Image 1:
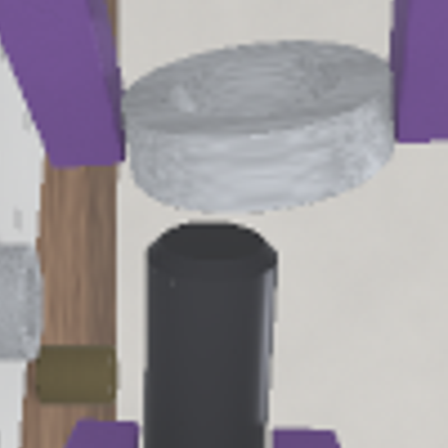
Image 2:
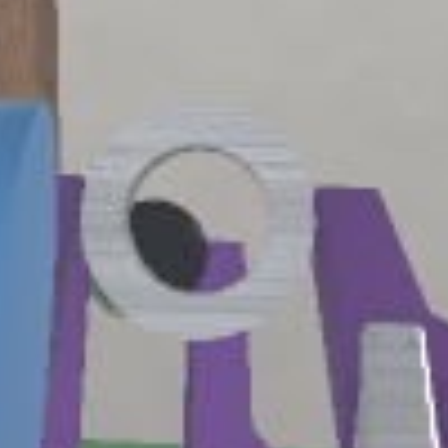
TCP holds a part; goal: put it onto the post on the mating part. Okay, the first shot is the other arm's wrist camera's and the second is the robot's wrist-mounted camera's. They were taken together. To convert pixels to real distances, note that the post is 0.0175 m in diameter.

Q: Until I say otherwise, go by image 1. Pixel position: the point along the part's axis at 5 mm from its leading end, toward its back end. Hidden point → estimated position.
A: x=257, y=120
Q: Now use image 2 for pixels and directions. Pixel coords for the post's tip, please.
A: x=154, y=252
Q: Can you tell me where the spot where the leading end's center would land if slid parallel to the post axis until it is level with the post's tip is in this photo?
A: x=192, y=226
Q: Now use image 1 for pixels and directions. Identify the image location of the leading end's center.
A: x=261, y=156
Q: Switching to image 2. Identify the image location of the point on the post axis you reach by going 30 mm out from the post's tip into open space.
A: x=171, y=238
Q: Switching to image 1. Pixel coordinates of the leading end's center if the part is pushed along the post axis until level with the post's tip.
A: x=257, y=229
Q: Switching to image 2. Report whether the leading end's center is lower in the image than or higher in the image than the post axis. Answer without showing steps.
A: higher
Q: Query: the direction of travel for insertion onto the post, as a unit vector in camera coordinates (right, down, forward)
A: [-0.11, 0.22, 0.97]
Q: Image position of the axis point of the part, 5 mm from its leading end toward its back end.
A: x=198, y=220
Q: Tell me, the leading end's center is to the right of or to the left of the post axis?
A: right
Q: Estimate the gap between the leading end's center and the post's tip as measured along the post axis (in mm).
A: 10 mm
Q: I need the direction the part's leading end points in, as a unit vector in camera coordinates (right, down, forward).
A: [0.05, 0.15, 0.99]
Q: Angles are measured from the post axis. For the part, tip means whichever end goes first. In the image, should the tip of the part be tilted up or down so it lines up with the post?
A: down
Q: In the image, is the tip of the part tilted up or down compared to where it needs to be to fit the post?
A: up
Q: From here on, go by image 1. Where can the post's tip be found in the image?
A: x=212, y=240
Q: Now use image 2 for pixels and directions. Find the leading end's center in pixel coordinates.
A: x=200, y=220
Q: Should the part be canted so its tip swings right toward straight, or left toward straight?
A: Left
